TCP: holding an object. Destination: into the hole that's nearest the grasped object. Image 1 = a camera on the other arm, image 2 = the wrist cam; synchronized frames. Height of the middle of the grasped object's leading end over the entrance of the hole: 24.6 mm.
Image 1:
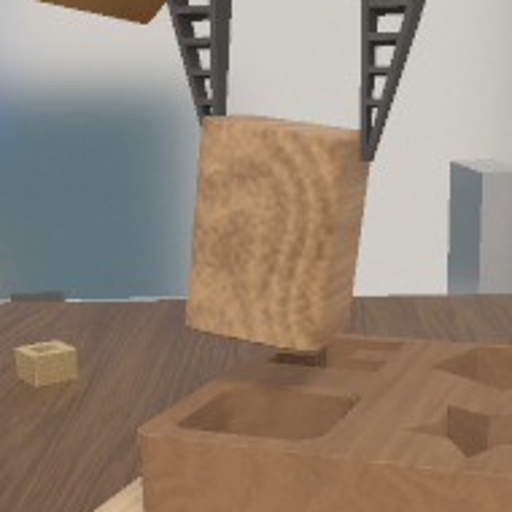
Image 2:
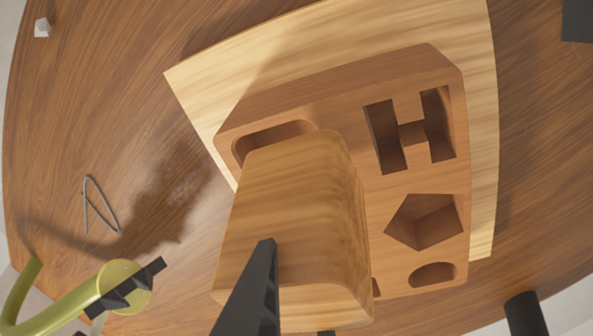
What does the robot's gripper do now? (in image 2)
Tilt the object's rear end 4 degrees left and 6 degrees to the near side, pivoting on its leading end. Move the object 12.4 mm left and 15.8 mm to the far side. Then slide it straight in.

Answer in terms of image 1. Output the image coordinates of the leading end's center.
(269, 324)

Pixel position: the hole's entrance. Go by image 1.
(268, 407)

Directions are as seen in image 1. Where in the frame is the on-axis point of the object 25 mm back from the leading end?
(277, 256)

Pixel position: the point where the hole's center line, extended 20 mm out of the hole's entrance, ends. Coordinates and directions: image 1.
(267, 351)

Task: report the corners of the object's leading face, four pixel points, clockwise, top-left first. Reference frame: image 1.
(179, 326), (233, 299), (351, 322), (312, 354)

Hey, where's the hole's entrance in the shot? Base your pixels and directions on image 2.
(285, 165)

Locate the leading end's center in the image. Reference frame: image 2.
(306, 175)

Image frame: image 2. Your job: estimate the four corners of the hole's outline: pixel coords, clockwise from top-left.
(228, 142), (310, 116), (339, 188), (265, 204)

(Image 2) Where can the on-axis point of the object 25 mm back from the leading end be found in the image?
(303, 215)

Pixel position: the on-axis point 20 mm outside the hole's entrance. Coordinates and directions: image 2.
(279, 187)

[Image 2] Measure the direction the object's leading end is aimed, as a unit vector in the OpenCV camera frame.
[0.06, -0.69, 0.72]

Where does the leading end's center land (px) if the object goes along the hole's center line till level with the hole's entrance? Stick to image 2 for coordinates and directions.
(310, 148)

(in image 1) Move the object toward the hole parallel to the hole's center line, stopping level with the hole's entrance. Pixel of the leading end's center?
(271, 390)

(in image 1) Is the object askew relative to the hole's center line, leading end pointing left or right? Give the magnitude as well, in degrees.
7 degrees left
